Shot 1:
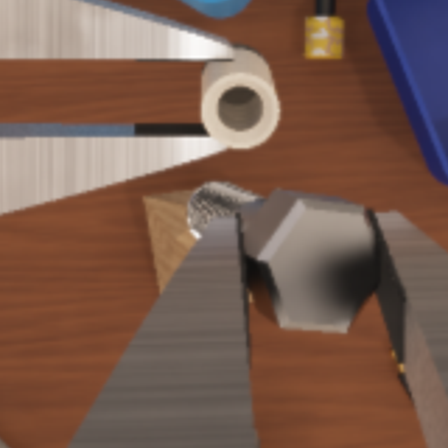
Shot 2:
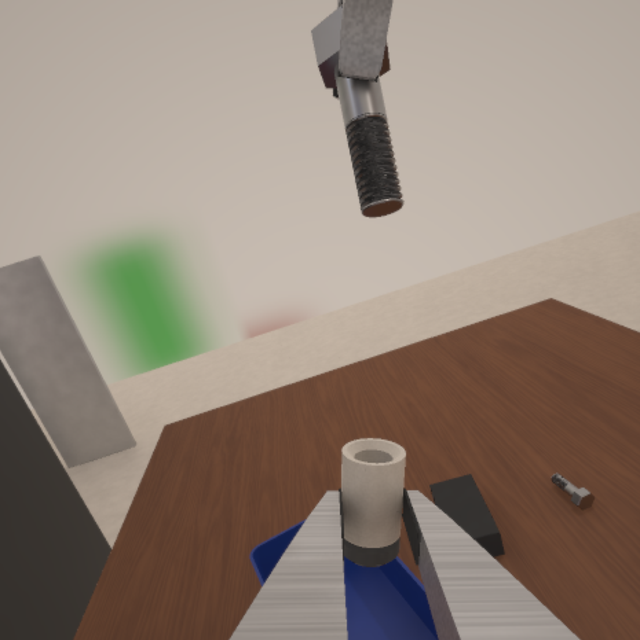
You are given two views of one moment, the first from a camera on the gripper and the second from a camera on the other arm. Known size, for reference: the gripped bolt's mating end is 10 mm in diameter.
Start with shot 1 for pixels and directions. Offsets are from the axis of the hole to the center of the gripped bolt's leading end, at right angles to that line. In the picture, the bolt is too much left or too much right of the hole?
Too much left

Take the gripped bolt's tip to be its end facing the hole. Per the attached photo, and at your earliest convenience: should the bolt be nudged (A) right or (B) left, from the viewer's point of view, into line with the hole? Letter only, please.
A

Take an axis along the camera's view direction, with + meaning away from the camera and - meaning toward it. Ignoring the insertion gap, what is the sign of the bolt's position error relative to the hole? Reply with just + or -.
-

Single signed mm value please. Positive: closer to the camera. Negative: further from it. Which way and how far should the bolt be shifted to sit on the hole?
-2.0

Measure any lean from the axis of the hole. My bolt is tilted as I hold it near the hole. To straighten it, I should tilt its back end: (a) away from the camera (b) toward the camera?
a

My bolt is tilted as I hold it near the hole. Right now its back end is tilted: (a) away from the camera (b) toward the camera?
b

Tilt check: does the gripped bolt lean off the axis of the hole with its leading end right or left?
left

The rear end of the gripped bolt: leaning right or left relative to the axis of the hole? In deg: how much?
right, 19 deg
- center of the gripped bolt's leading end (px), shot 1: (214, 211)
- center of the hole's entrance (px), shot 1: (240, 111)
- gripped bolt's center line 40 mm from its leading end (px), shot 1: (319, 264)
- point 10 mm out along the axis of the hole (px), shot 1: (242, 124)
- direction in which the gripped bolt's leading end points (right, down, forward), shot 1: [-0.33, 0.05, 0.94]
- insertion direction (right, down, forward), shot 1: [-0.02, -0.15, 0.99]
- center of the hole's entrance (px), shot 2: (373, 451)
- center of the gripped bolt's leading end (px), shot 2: (382, 209)
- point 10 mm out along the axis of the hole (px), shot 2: (375, 416)
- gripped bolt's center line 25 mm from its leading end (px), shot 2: (361, 102)
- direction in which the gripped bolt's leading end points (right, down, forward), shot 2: [0.19, 0.98, -0.04]
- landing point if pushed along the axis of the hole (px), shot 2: (371, 461)
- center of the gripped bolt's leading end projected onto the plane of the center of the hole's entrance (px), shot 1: (210, 104)

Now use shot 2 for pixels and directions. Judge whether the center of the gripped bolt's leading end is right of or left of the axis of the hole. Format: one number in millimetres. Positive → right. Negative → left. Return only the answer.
-0.6

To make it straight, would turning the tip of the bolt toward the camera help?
No

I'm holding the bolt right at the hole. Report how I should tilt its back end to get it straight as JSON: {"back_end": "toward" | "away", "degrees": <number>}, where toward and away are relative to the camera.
{"back_end": "toward", "degrees": 17}
